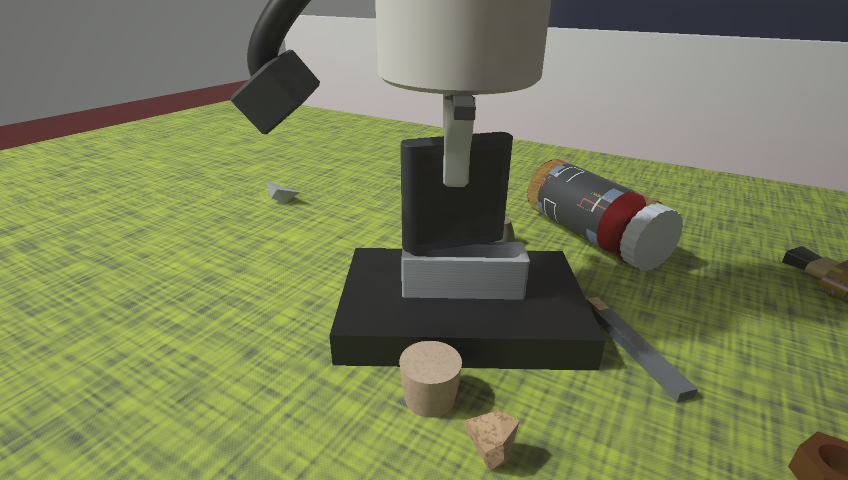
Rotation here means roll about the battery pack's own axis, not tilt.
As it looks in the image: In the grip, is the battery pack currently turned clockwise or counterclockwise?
counterclockwise
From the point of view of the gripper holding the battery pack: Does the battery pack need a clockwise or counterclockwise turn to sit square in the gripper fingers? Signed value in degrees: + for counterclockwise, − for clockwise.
-17
